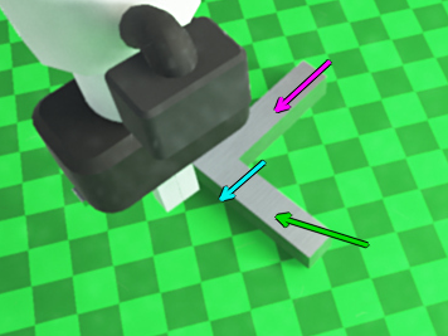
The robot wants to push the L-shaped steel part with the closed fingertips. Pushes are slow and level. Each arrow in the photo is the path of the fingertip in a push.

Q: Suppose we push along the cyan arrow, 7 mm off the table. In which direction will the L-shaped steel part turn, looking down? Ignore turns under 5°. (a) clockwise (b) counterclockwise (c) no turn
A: c
